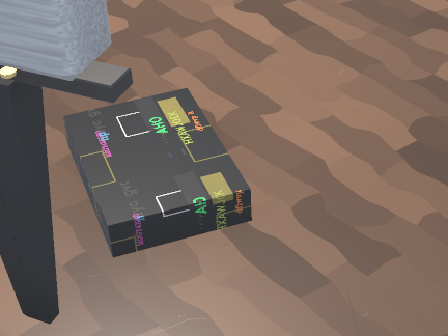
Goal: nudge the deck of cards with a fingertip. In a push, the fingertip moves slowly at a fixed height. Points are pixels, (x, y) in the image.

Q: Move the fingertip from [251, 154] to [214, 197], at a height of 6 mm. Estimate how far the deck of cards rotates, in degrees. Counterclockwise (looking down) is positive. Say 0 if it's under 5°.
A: -22
